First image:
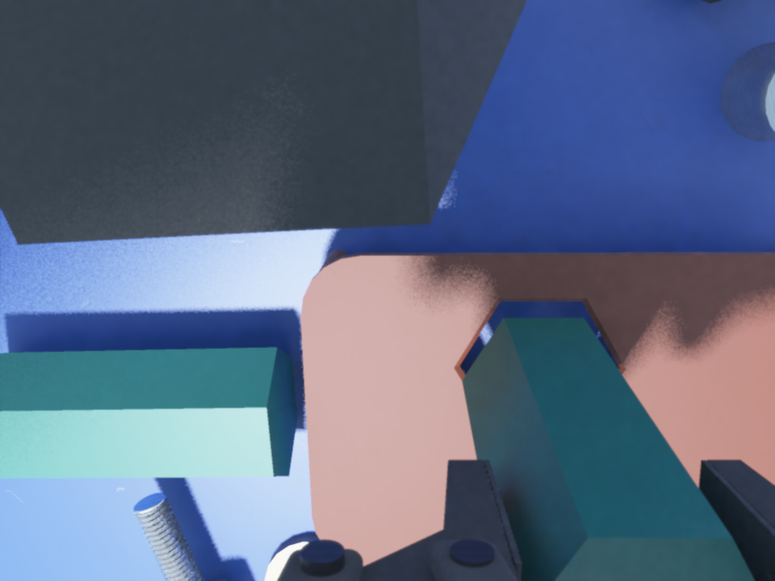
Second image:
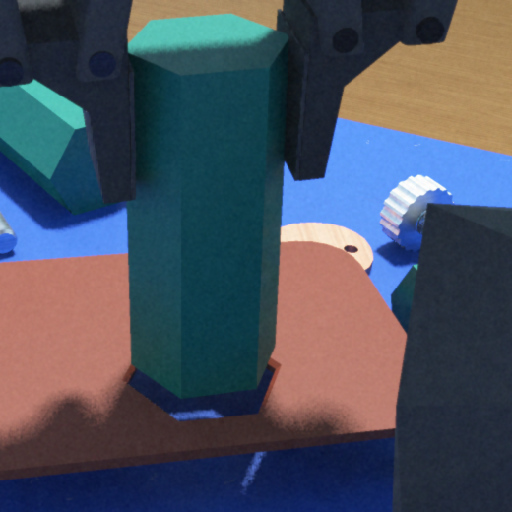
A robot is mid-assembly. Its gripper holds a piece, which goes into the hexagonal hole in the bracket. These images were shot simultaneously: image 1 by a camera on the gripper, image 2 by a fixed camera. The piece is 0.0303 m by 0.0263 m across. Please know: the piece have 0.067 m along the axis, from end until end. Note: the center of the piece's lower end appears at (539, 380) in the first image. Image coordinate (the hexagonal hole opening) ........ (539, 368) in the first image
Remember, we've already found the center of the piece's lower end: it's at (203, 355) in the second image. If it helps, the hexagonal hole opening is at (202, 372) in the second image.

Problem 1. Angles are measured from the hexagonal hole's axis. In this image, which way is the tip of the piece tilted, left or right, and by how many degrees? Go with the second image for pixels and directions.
Right, 4 degrees
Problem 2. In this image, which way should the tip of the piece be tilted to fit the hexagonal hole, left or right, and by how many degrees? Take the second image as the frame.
Left, 4 degrees
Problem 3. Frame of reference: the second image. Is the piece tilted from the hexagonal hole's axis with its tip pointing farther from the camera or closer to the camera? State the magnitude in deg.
0°
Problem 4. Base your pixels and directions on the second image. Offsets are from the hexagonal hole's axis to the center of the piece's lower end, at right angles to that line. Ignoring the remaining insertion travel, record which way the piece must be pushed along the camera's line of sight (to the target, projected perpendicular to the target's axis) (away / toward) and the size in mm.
Toward, 1.2 mm
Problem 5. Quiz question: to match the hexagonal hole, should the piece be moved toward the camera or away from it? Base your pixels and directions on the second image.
Toward it
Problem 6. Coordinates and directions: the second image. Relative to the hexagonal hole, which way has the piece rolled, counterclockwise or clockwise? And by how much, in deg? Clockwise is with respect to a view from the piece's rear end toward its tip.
clockwise, 1°
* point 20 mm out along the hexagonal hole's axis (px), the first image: (553, 412)
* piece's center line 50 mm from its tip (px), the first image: (606, 540)
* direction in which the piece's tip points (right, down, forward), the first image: [0.01, -0.31, 0.95]
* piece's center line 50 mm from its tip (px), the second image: (206, 133)
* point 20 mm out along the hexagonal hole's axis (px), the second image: (209, 291)
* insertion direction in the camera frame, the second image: [-0.05, 0.83, 0.55]
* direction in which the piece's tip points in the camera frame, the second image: [0.01, 0.84, 0.54]
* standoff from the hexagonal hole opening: 3.4 mm
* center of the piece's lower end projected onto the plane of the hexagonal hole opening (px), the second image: (202, 368)
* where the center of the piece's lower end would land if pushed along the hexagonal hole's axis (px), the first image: (537, 374)
